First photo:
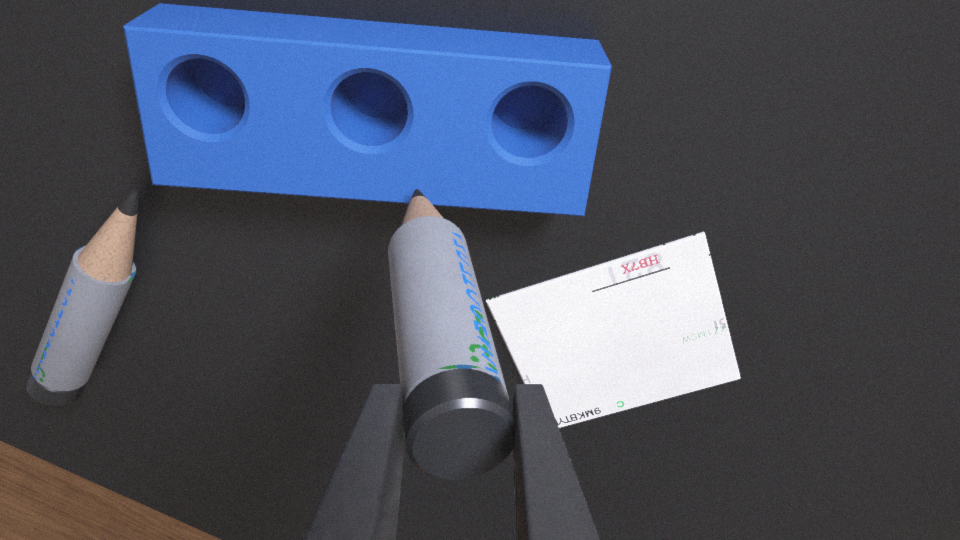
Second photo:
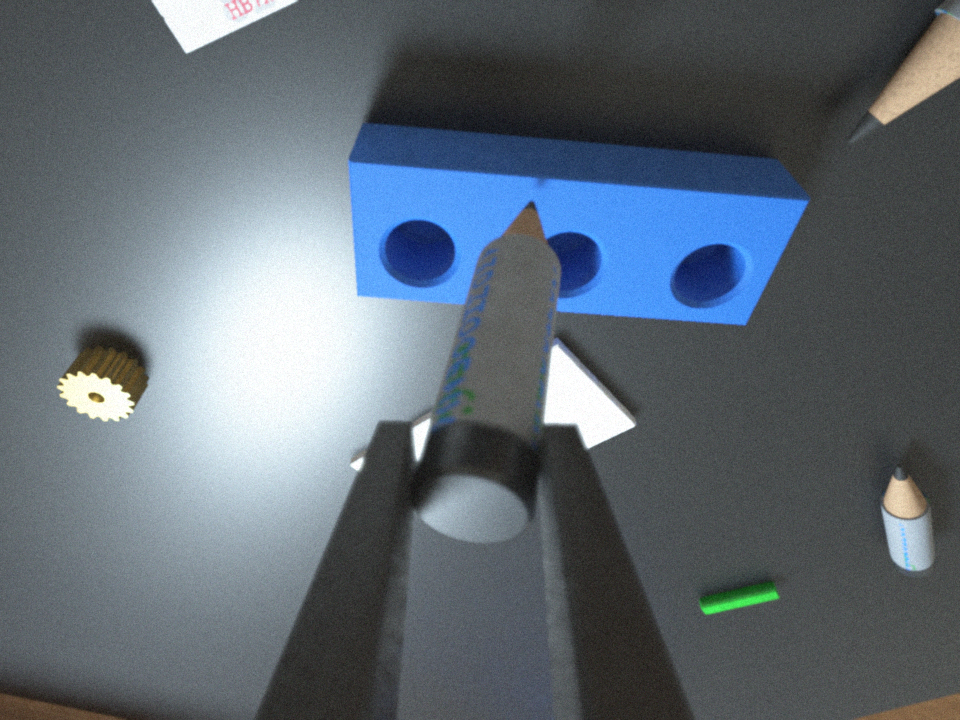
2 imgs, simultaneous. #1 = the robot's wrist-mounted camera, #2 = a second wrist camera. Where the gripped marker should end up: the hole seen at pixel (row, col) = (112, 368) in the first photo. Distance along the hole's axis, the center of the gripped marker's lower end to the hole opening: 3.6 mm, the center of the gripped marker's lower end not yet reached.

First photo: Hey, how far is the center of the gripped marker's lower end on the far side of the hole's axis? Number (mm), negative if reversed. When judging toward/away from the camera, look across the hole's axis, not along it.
16.4
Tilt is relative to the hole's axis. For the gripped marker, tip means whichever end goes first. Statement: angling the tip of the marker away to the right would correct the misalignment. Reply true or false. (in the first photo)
true
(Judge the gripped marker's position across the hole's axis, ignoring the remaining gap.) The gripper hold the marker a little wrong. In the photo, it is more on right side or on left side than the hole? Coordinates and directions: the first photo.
Right side
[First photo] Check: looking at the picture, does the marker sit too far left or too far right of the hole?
Too far right
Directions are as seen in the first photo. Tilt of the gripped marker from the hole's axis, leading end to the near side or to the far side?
far side
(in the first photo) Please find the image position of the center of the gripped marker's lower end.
[416, 192]
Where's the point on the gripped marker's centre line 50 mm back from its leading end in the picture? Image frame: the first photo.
[436, 300]
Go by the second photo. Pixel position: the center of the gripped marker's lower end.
[531, 203]
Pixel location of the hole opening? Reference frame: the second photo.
[567, 265]
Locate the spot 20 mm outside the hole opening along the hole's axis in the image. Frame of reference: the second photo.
[575, 309]
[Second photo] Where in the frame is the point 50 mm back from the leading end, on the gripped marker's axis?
[506, 330]
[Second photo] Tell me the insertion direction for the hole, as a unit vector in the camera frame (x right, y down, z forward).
[0.01, -0.68, 0.73]
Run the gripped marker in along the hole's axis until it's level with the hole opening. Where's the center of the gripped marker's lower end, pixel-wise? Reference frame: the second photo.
[530, 197]
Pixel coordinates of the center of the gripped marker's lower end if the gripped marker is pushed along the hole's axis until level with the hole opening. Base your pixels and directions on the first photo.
[417, 186]
